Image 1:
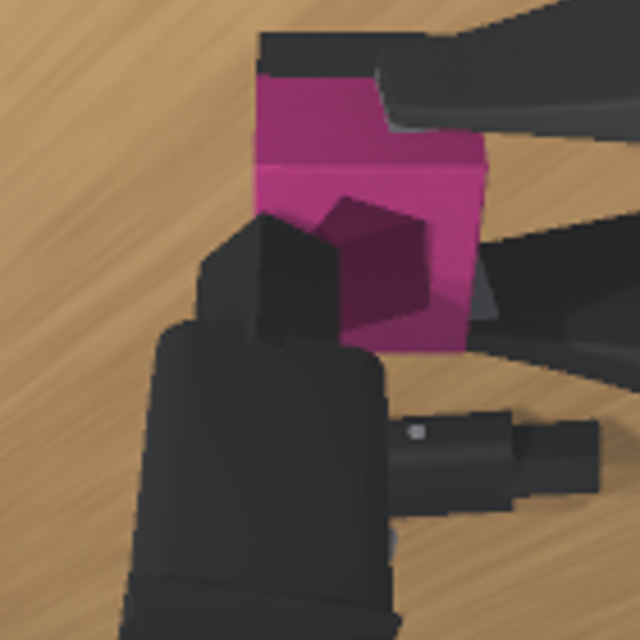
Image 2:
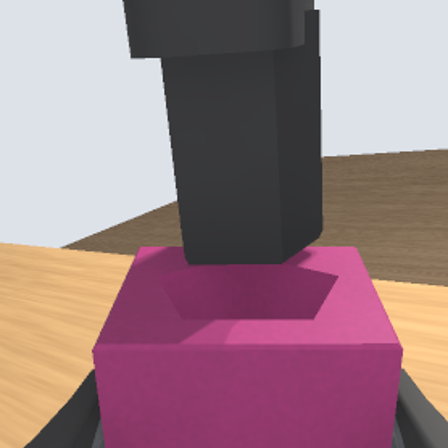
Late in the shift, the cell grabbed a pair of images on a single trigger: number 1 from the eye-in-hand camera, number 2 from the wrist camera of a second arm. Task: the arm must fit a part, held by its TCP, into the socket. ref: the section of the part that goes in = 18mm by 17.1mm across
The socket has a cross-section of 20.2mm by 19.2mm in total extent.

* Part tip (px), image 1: [272, 271]
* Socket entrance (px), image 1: [365, 267]
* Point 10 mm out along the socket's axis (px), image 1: [368, 314]
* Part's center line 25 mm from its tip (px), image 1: [266, 406]
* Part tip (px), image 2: [246, 245]
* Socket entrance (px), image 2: [247, 286]
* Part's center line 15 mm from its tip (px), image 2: [237, 112]
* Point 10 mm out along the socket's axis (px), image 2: [247, 191]
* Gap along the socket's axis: 1 mm
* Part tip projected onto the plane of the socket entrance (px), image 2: [246, 251]
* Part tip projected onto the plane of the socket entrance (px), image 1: [272, 268]
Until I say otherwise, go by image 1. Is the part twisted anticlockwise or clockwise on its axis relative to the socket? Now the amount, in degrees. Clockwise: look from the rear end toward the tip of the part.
11° clockwise
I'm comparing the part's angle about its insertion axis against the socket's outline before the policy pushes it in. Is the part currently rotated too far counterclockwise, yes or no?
No.
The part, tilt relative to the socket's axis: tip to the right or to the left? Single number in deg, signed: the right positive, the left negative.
+1
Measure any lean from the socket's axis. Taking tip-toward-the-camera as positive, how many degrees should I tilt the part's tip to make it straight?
-4 degrees
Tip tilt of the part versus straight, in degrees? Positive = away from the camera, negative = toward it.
-4°
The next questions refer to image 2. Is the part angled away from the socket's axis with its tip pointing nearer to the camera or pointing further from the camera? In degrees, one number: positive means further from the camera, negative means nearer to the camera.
-1
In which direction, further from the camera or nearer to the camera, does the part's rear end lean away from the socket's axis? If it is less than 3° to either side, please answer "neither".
neither
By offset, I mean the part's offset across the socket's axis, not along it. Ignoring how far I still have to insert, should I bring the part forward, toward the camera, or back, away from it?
I should bring it forward.
